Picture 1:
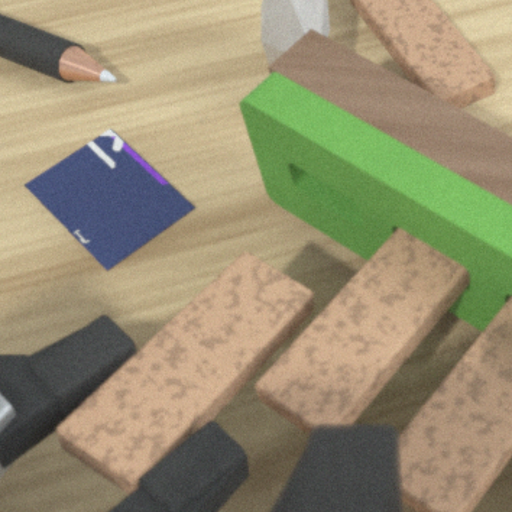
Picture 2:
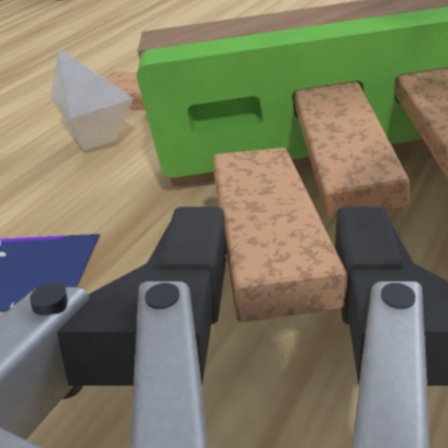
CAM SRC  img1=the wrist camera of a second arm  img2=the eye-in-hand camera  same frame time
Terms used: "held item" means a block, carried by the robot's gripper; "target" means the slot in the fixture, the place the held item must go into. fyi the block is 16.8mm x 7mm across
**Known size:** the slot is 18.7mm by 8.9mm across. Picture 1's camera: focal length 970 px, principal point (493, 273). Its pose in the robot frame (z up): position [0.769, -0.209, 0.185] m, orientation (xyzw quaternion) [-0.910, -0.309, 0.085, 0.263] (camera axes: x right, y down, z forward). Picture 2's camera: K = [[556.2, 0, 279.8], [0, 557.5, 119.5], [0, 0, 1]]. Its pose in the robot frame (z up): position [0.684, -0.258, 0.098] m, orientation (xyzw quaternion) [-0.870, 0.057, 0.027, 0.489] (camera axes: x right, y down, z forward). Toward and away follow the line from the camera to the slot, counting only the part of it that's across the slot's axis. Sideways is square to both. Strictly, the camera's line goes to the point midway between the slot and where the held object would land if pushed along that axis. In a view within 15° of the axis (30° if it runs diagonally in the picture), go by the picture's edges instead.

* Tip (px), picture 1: (279, 280)
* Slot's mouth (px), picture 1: (325, 195)
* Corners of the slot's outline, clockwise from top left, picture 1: (286, 160), (359, 203), (363, 229), (294, 187)
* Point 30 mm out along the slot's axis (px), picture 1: (222, 299)
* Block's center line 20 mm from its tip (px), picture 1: (210, 349)
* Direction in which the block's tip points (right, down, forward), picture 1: [0.49, -0.63, 0.61]
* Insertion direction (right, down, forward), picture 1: [0.57, -0.69, 0.44]
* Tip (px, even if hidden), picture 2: (250, 164)
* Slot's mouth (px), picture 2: (225, 115)
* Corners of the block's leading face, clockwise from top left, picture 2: (215, 155), (284, 148), (284, 172), (216, 179)
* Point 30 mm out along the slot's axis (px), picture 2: (230, 187)
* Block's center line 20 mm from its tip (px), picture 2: (263, 206)
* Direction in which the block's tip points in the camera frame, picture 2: [-0.18, -0.34, 0.93]
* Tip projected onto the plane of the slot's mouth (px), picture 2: (245, 120)
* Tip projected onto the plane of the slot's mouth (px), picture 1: (345, 212)
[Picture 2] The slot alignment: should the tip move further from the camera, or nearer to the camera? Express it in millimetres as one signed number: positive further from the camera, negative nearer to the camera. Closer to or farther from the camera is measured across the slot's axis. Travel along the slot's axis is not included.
-1.9
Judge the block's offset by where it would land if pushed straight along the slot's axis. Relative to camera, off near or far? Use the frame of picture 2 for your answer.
Far
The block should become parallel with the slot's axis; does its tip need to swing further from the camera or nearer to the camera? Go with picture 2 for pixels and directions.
Nearer
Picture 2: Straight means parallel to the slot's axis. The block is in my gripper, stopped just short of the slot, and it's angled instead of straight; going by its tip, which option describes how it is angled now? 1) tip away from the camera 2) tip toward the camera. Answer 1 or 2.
1
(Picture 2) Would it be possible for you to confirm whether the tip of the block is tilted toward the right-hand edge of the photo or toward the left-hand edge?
It is tilted toward the left-hand edge.
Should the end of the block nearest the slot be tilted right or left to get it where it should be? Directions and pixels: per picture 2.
right
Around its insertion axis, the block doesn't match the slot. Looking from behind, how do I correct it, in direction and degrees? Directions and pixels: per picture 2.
Counter-clockwise by 6.0°
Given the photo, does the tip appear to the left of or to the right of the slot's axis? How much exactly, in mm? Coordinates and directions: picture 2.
4.9 mm right
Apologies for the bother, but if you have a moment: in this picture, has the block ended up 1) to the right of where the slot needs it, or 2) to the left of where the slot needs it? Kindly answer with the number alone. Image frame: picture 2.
1
